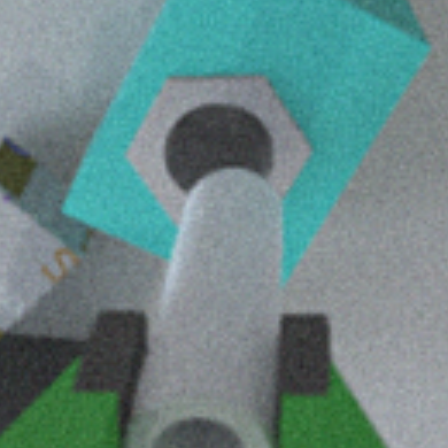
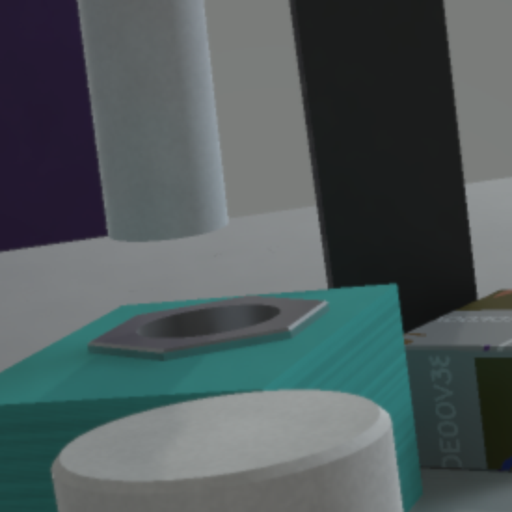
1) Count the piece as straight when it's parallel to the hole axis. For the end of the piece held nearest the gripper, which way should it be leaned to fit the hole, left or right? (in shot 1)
right

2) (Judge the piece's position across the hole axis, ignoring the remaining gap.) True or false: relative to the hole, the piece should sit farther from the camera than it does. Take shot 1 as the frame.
False

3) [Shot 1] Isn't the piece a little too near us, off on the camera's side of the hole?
No

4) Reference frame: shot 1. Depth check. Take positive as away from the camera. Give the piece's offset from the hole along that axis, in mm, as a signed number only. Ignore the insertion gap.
+5.1

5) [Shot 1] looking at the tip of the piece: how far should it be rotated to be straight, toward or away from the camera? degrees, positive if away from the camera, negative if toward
-3°

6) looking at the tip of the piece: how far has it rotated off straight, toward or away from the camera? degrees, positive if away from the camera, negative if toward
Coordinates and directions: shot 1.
+3°

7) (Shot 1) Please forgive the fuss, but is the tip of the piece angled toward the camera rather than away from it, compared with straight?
No

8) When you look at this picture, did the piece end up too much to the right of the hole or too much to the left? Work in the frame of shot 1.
right

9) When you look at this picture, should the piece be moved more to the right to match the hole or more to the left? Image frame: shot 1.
left
